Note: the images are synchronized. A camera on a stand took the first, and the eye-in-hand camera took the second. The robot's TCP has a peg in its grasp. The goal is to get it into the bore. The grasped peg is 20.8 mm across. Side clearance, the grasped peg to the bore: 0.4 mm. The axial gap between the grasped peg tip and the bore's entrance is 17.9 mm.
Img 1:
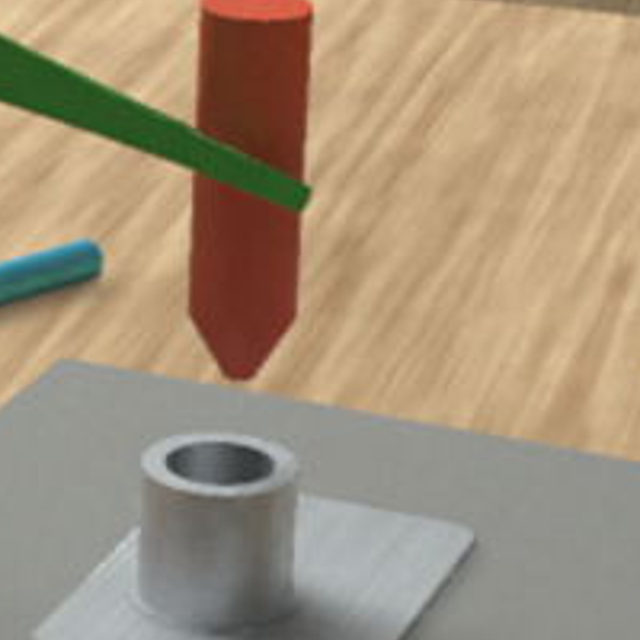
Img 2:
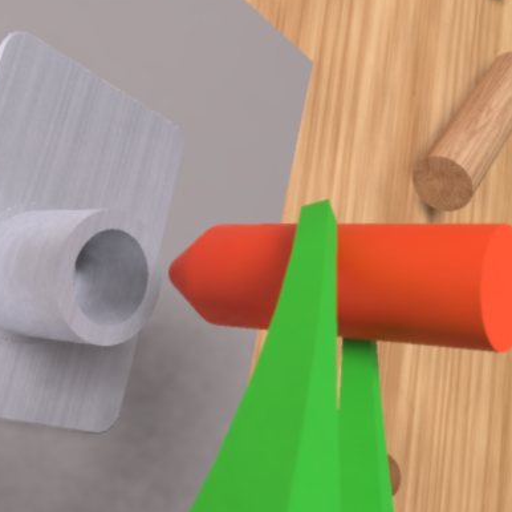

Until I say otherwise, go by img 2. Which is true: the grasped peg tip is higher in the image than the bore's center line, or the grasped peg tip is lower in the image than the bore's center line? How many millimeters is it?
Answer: higher, 1.8 mm
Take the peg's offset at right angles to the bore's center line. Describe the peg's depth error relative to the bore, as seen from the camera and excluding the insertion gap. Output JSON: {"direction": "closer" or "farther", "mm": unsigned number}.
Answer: {"direction": "farther", "mm": 2.7}
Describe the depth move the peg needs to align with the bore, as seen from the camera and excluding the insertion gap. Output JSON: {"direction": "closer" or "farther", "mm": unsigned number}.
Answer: {"direction": "closer", "mm": 2.7}
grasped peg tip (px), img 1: (239, 375)
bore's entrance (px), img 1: (220, 463)
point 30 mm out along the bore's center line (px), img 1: (226, 317)
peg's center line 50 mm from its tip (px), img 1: (251, 124)
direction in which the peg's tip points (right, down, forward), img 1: [-0.03, 0.93, 0.37]
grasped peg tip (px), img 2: (179, 272)
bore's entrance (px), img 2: (112, 277)
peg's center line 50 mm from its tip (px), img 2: (383, 282)
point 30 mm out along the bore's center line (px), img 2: (212, 282)
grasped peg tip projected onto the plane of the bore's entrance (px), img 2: (122, 269)
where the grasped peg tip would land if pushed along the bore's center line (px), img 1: (234, 461)
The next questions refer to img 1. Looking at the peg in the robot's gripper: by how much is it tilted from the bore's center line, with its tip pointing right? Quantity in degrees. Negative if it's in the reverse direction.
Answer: 0.0
